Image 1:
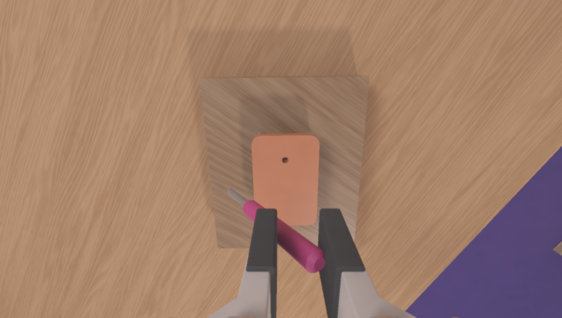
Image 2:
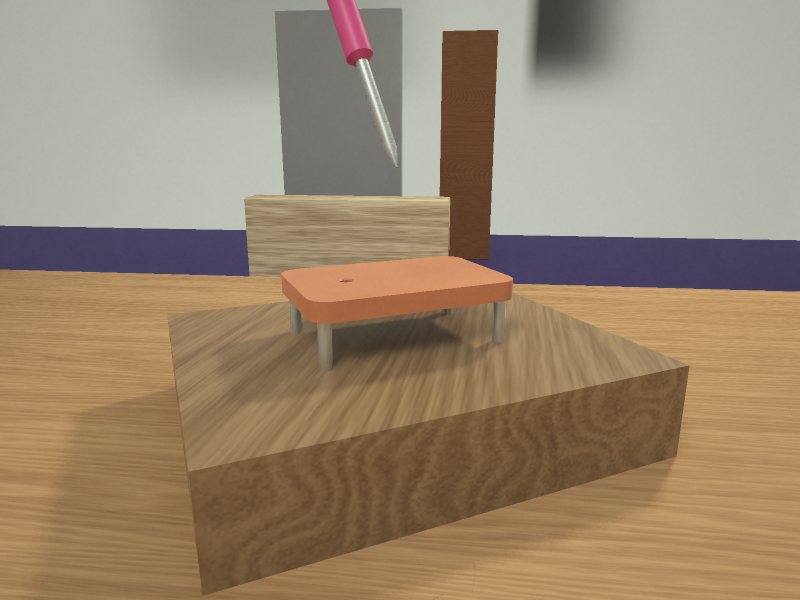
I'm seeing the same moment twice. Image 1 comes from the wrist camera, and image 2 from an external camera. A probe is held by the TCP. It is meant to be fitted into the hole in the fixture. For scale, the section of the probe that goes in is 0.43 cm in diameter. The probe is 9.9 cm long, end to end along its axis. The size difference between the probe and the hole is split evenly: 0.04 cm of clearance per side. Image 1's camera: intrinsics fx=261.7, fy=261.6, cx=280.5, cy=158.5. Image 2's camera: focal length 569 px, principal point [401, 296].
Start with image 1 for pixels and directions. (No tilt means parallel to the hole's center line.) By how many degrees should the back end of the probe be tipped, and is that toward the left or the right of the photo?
27°, toward the left.
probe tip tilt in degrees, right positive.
-27
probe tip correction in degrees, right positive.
27
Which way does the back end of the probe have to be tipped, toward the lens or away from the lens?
Away from the lens
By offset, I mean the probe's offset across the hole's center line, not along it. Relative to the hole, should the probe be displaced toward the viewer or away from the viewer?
Toward the viewer
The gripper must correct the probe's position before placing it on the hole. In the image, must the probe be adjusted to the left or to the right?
To the right
